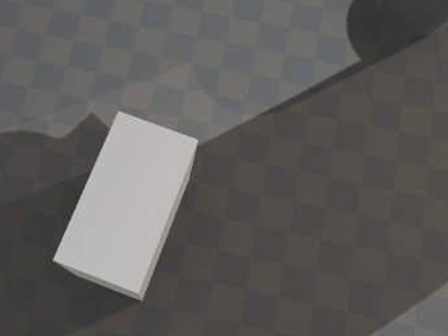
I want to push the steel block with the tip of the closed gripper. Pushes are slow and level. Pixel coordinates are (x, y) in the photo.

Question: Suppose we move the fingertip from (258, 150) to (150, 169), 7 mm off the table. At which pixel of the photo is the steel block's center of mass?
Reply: (131, 214)

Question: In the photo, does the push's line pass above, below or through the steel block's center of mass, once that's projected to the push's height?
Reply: Above it

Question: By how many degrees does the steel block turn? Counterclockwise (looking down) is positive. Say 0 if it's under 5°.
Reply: 27
